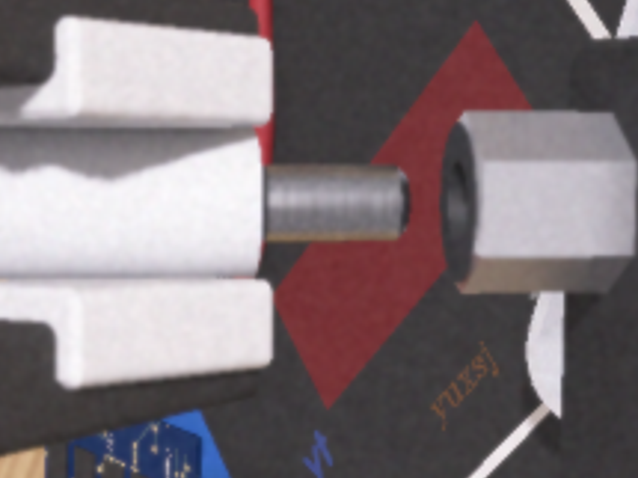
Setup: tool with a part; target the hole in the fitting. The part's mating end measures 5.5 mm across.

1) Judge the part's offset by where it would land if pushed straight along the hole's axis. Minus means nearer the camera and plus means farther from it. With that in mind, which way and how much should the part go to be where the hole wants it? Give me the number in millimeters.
-2.9 mm
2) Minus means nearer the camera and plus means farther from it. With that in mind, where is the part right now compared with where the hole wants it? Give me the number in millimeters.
+2.9 mm
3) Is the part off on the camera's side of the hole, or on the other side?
the other side
